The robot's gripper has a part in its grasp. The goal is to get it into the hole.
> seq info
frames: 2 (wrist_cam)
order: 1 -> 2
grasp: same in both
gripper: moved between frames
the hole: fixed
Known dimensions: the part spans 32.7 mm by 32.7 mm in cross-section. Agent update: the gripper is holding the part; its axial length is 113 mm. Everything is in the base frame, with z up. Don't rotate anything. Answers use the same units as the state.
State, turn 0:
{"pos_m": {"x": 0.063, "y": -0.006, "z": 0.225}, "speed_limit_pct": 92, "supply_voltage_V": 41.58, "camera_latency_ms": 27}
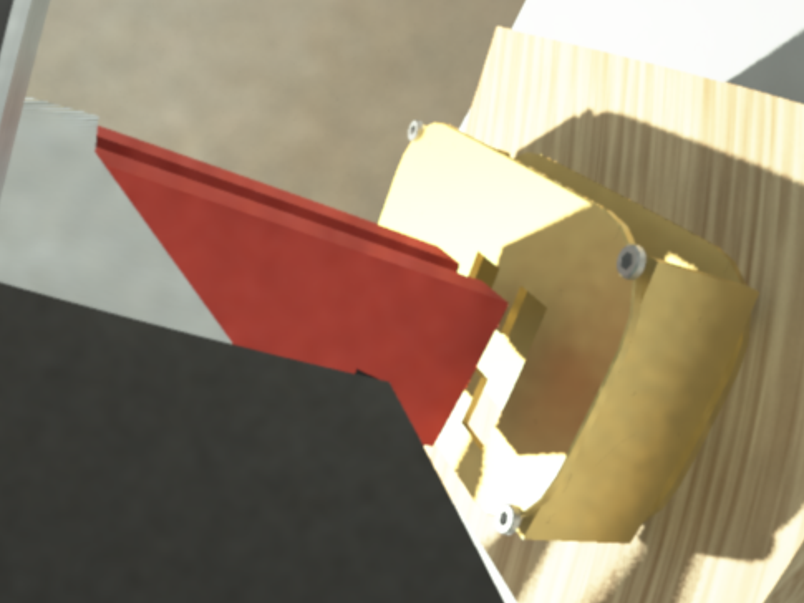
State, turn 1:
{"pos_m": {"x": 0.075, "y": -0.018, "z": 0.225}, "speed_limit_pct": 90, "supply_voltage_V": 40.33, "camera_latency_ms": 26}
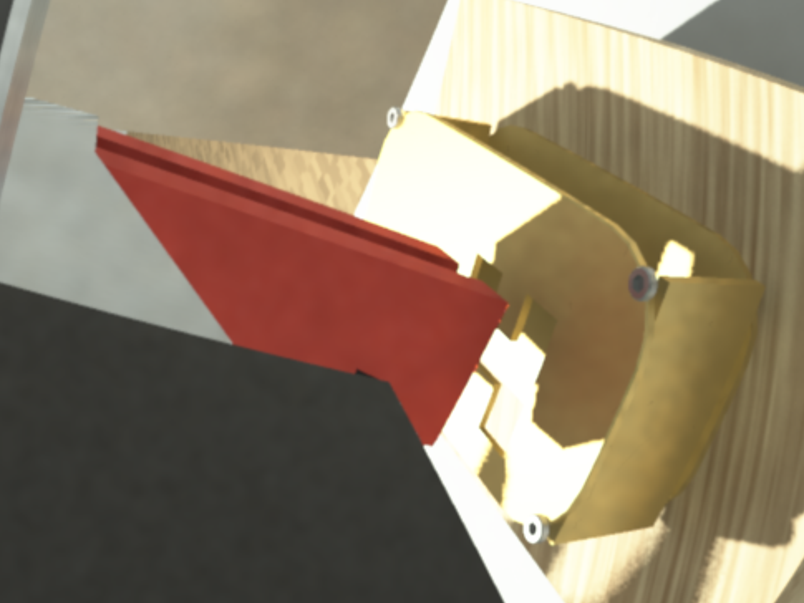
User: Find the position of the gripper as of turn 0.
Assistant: {"x": 0.063, "y": -0.006, "z": 0.225}

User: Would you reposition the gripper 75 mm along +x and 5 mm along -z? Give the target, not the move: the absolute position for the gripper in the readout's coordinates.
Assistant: {"x": 0.150, "y": -0.018, "z": 0.220}
